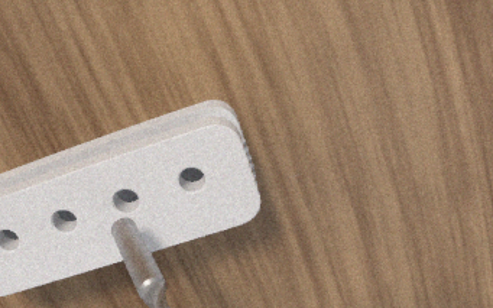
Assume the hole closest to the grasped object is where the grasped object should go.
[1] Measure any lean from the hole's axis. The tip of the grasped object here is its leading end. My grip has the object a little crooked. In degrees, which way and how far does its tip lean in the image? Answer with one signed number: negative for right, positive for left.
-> 21°

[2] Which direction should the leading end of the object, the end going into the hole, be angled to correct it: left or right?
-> right

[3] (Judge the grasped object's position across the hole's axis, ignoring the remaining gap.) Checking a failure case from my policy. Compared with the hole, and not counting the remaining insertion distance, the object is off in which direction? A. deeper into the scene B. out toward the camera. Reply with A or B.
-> A

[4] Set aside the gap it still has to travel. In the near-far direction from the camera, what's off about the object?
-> It's too far from the camera.

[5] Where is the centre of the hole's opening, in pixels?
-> (126, 201)

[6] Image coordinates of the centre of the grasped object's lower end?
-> (122, 227)

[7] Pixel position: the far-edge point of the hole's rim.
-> (123, 213)

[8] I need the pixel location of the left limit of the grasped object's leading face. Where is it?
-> (112, 227)

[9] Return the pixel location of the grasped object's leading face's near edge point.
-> (124, 218)

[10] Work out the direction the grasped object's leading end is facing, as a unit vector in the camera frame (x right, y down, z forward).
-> [-0.35, -0.49, 0.80]

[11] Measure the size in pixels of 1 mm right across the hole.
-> 3.5

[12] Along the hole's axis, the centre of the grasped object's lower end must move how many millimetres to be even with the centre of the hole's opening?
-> 8.7 mm

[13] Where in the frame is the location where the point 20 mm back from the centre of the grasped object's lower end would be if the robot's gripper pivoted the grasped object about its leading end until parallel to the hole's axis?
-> (114, 267)

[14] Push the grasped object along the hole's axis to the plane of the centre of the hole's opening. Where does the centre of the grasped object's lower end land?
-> (126, 212)
